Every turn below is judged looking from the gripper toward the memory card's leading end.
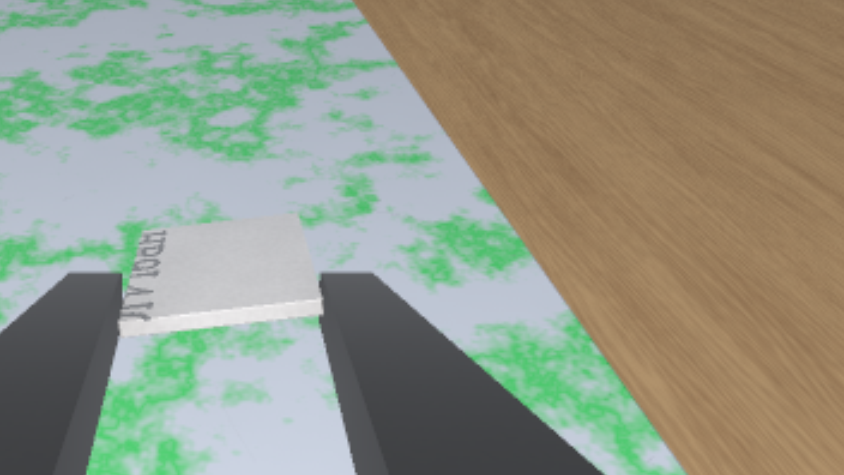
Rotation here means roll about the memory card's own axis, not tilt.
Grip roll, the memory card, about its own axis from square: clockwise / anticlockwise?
anticlockwise
